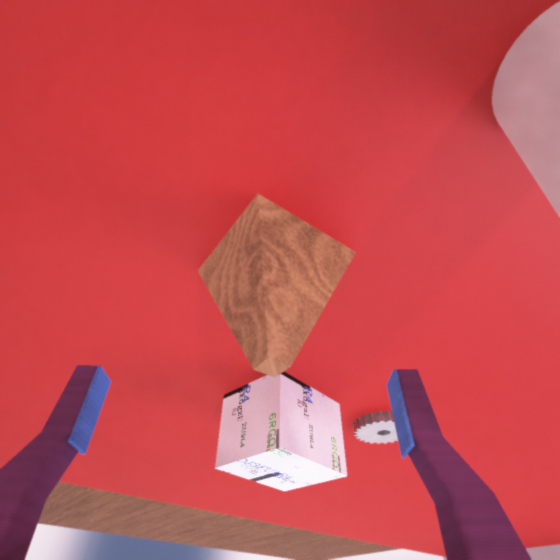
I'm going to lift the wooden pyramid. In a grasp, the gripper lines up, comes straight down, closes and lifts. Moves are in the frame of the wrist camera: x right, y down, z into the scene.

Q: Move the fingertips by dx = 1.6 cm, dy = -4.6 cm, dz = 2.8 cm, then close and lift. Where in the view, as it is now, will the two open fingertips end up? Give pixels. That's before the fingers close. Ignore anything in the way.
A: (176, 243) and (407, 246)

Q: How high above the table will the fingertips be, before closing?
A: 1.5 cm

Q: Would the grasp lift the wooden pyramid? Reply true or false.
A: false

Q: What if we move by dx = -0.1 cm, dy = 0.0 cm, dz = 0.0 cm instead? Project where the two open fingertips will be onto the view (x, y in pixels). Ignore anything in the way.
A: (103, 373) and (386, 376)

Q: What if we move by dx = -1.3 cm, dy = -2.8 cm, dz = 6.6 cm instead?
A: (141, 287) and (326, 289)
